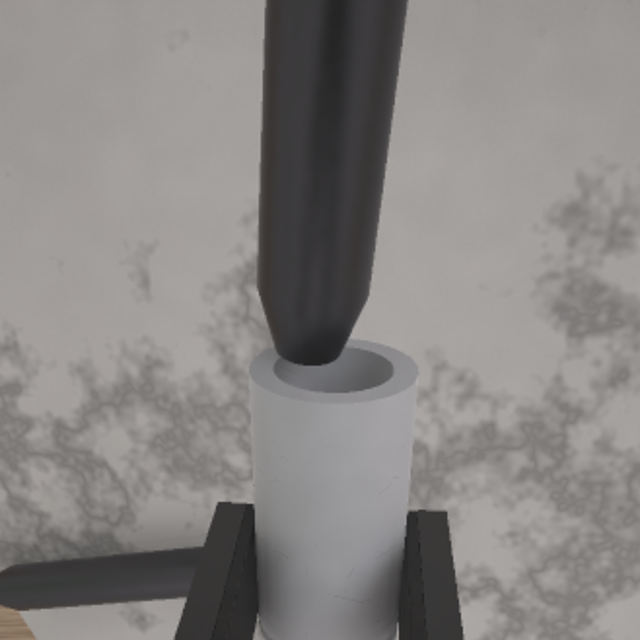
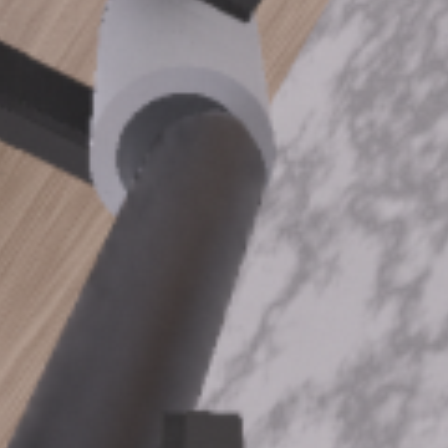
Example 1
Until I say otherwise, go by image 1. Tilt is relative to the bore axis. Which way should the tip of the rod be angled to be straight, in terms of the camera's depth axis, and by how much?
Toward the camera, 9°

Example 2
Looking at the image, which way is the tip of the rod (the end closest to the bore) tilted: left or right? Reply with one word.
left

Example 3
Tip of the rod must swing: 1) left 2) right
2

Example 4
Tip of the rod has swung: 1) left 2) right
1

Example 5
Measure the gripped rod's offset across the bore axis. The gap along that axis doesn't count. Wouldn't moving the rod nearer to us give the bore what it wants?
Yes

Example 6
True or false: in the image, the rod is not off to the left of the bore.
False

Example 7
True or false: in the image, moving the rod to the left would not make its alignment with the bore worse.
False

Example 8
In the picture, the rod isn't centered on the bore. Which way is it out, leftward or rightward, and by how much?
Leftward, 3 mm
